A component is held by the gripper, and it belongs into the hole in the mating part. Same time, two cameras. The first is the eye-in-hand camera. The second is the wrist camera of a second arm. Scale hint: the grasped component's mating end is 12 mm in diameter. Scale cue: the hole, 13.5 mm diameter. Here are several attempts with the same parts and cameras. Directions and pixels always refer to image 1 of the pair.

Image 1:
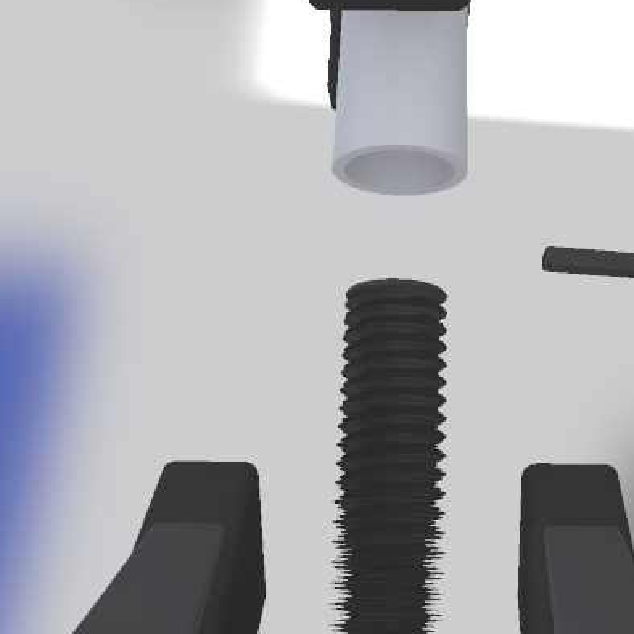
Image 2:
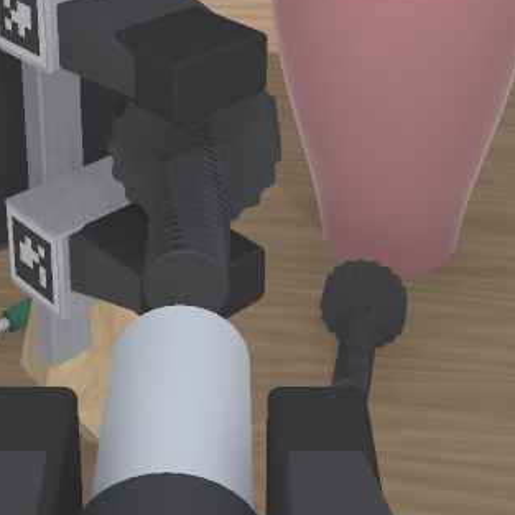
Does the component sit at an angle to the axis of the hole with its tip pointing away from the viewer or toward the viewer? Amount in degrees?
0°

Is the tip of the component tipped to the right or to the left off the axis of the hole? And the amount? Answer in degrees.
0°
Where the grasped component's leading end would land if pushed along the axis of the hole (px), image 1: (400,171)

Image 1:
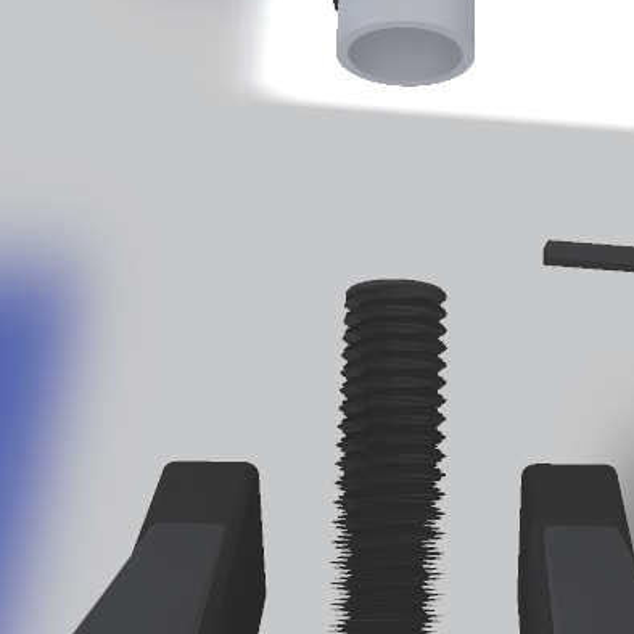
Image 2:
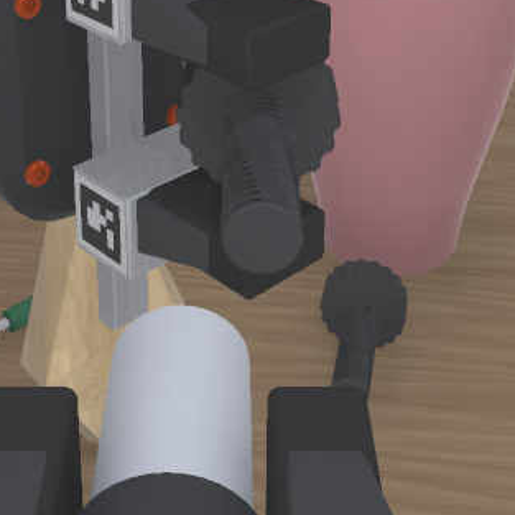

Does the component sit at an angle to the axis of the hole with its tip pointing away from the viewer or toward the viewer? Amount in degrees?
0°

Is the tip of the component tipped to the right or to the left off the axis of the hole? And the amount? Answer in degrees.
0°
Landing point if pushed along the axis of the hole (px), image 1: (402,94)

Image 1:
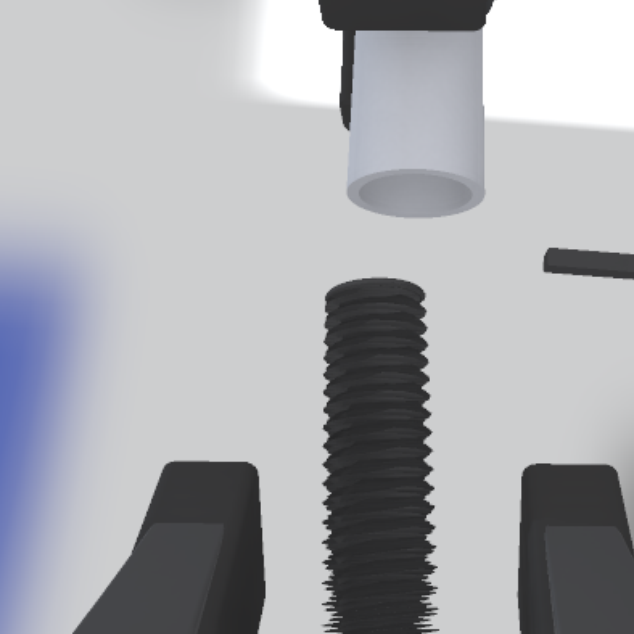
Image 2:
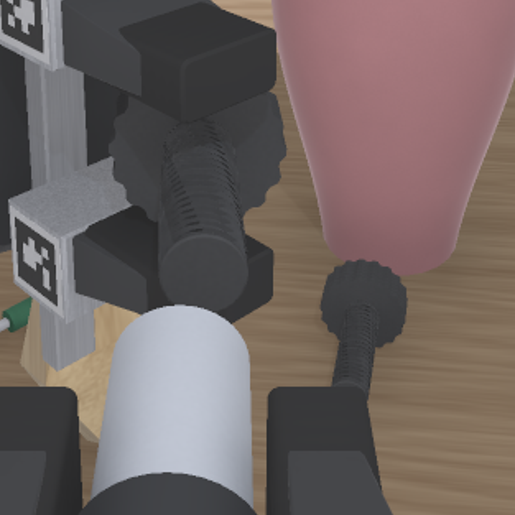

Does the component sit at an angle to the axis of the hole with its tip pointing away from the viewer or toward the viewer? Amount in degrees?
Away, 3°

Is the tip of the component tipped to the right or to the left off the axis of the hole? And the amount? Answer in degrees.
Left, 3°
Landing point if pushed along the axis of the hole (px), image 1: (378,202)

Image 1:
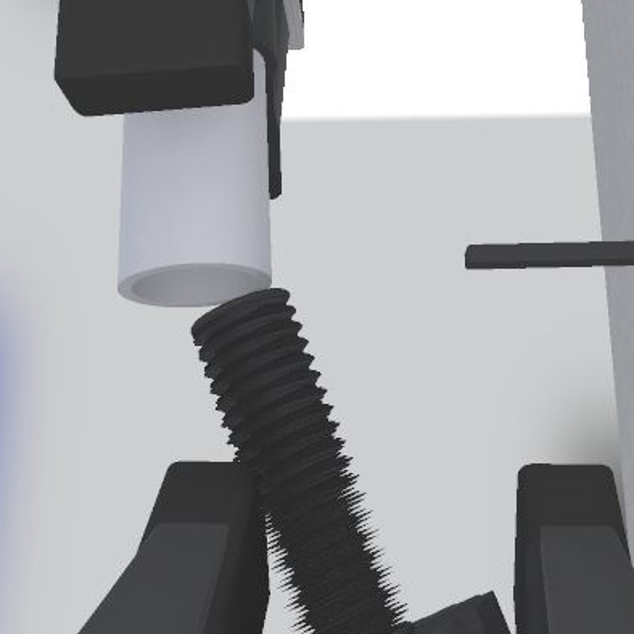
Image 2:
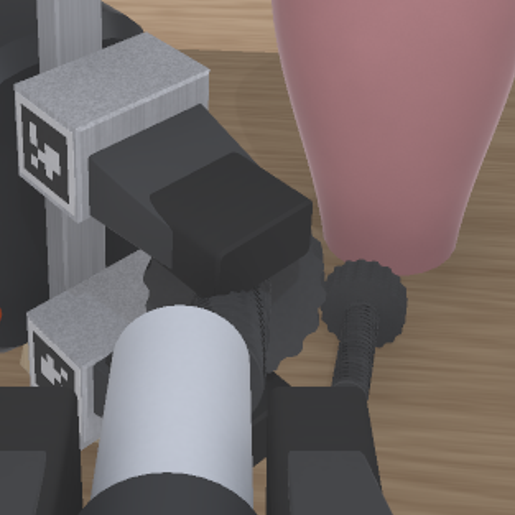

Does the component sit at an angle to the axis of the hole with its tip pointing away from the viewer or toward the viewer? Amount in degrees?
Toward, 1°

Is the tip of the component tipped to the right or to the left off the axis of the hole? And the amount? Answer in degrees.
Left, 18°
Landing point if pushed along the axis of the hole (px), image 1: (239,293)
